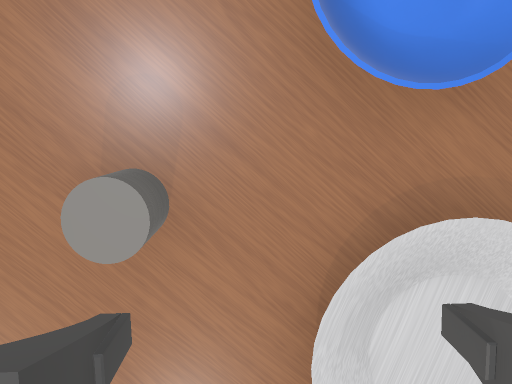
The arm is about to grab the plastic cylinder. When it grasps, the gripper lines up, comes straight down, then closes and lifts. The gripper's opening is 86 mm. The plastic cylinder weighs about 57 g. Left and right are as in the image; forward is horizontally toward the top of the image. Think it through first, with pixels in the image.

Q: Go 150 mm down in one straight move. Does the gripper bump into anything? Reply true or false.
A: Path of the gripper's tip: [287, 323] to [264, 219]
Height above the table: 131 mm to -19 mm
After 105 mm, a finger hits the plastic cylinder at [148, 230].
Answer: true
